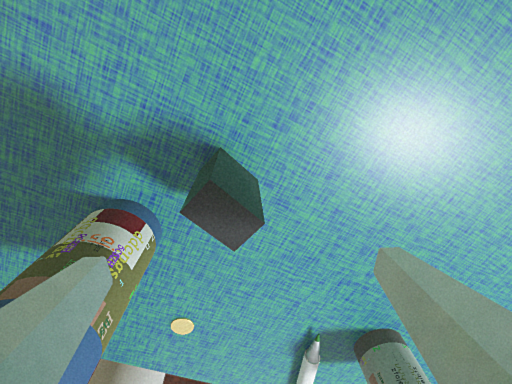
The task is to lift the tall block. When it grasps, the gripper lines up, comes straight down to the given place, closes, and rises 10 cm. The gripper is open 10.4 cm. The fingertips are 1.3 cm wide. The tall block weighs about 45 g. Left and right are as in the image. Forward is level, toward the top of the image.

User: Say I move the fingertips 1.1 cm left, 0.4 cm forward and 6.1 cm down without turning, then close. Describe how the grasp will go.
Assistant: It's held firmly, and lifts cleanly.

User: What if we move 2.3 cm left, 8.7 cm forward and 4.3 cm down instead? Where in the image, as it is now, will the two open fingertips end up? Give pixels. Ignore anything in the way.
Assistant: (49, 21) and (310, 24)

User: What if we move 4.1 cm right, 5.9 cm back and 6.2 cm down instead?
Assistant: (231, 272) and (373, 267)

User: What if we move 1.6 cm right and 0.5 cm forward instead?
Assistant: (148, 257) and (416, 248)

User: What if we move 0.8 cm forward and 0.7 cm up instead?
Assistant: (93, 264) and (389, 254)

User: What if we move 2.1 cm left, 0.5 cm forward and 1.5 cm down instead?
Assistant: (74, 237) and (315, 230)

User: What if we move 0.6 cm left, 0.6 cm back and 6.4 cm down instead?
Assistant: (151, 207) and (315, 203)
